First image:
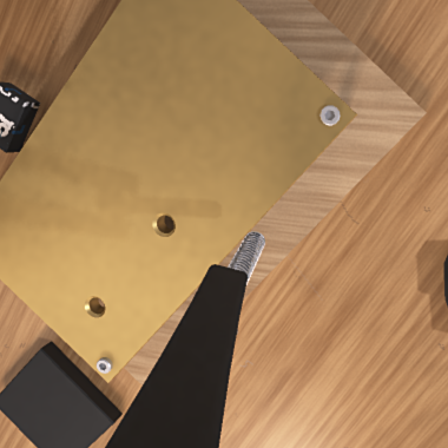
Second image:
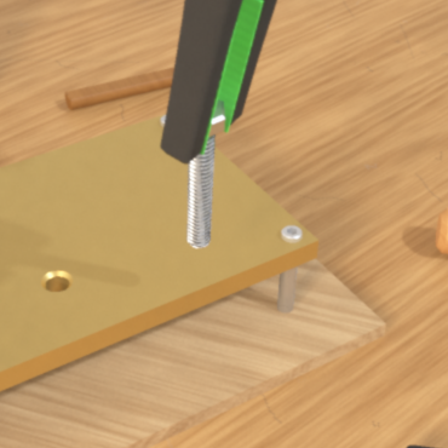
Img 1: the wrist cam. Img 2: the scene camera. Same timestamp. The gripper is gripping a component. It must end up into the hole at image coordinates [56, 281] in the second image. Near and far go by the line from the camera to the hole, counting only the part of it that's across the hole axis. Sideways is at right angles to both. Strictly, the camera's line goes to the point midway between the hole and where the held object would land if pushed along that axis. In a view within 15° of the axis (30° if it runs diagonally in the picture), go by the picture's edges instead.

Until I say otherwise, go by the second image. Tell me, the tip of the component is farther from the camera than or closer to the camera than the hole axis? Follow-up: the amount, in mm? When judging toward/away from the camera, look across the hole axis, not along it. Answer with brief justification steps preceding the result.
The second image: tip at (198, 239), hole at (56, 281)
The first image: tip at (255, 240), hole at (164, 225)
Let g be the gap along the axis, d the offset away from the second image's camera, and s the offset to the right in the second image
s ≈ 36.9 mm
In the second image it looks 6.3 mm out along the axis: 0.75 g + 0.66 d - 0.06 s = 6.3
In the first image it looks 14.4 mm across the axis (down is positive): -1.0 d + 0.08 s = 14.4
Solving: g = 21.4 mm, d = -11.4 mm
=> closer, 11.4 mm
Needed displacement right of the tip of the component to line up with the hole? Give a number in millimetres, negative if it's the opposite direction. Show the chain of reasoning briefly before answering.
Tip at (198, 239), hole at (56, 281)
Gap along the axis ≈ 21.5 mm
Pushed straight in, it lands at (198, 303)
Its miss has a component of 139.8 px right
Scale that way ≈ 3.79 px/mm
Offset = 139.8 / 3.79 = 36.9 mm
=> -36.9
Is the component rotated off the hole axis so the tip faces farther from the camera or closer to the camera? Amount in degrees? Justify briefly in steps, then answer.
If it were straight, the component would be seen about 51° from end-on
It's seen about 40° from end-on
Its rear end leans 51 - 40 = 11° closer to the camera, so its tip points farther from the camera
=> farther, 11 degrees
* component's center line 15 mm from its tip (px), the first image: (242, 265)
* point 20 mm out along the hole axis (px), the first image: (132, 239)
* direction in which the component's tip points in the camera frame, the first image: [0.13, -0.36, 0.93]
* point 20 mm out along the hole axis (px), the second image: (50, 222)
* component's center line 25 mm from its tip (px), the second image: (200, 169)
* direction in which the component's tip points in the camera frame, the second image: [-0.03, 0.61, 0.79]
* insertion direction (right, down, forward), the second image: [-0.02, 0.74, 0.67]
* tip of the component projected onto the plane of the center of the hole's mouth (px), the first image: (273, 223)
